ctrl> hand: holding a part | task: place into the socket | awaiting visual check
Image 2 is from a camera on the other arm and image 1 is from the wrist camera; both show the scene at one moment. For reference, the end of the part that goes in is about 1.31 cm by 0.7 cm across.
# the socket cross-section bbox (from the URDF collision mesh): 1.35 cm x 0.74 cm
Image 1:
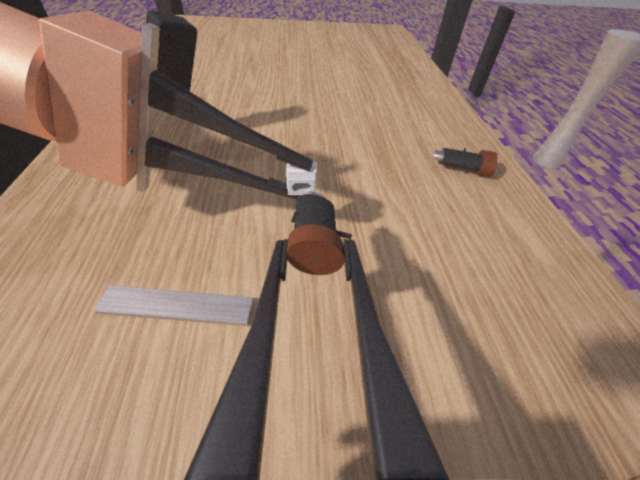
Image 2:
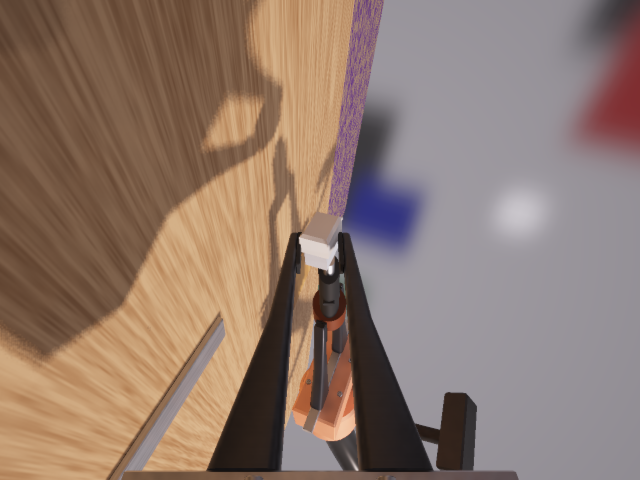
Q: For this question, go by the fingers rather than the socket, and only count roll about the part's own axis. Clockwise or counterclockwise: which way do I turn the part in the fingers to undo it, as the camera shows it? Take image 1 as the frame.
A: counterclockwise
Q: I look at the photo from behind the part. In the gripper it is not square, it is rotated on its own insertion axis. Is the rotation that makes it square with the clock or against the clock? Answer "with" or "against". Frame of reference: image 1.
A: against
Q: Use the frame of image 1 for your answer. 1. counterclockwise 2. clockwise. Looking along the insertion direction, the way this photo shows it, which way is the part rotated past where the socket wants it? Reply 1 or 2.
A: 2
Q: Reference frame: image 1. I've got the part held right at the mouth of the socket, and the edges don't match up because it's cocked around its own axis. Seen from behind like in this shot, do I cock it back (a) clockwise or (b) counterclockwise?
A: b
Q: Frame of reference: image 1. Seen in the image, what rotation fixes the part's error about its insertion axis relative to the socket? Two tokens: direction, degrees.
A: anticlockwise 19
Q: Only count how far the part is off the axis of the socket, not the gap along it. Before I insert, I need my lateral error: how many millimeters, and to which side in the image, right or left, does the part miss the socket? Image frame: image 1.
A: 10 mm, right
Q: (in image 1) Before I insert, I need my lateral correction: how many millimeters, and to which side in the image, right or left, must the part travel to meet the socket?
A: 10 mm, left
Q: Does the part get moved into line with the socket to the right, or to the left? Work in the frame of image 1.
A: left
